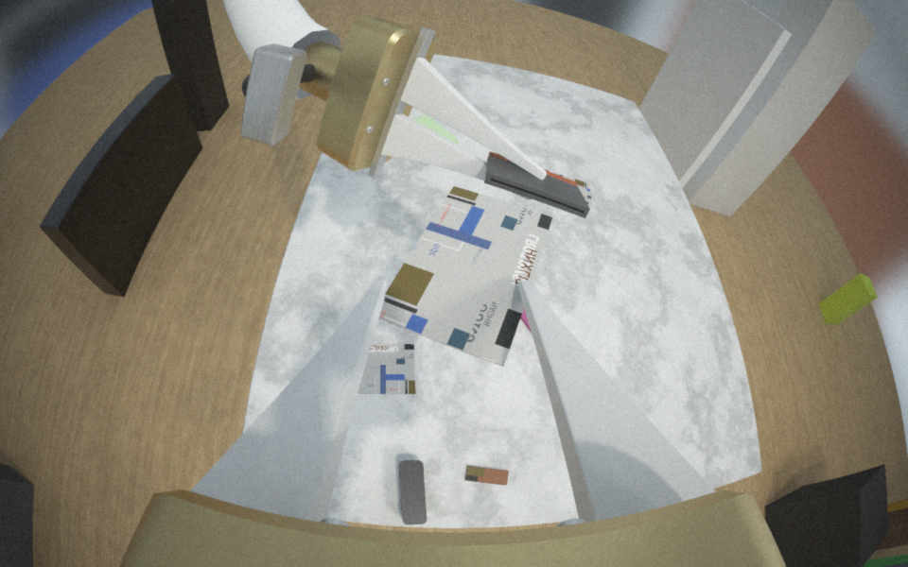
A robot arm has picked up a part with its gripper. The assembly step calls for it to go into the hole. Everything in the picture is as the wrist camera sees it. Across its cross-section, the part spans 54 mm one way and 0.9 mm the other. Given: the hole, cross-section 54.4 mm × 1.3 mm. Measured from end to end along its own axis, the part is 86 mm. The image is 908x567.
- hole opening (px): (538, 195)
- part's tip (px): (502, 201)
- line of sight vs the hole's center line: 22.0°
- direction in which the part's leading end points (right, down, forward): [0.37, -0.74, 0.56]
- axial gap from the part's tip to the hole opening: 8 mm
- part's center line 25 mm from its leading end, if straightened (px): (502, 221)
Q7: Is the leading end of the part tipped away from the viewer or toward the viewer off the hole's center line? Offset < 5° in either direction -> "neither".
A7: toward
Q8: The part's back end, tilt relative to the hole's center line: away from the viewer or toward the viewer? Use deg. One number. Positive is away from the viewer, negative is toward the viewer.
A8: +13.3
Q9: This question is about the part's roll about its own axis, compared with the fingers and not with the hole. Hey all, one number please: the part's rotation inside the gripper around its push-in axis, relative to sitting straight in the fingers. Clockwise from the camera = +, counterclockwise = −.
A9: 3.3°
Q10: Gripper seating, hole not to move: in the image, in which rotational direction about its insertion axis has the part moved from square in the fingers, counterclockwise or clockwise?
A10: Clockwise
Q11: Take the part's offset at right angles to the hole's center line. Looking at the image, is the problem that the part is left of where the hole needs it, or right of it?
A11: It's left of it.
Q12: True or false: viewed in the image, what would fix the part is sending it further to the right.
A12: True
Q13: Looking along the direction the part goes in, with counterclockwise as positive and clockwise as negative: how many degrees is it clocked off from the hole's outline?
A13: 8.0°
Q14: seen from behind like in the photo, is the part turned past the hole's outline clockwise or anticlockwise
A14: anticlockwise
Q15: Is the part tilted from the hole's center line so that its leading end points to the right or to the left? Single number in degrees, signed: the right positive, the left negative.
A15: +18.8
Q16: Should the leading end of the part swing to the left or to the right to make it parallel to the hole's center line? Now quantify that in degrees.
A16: left, 18.8°
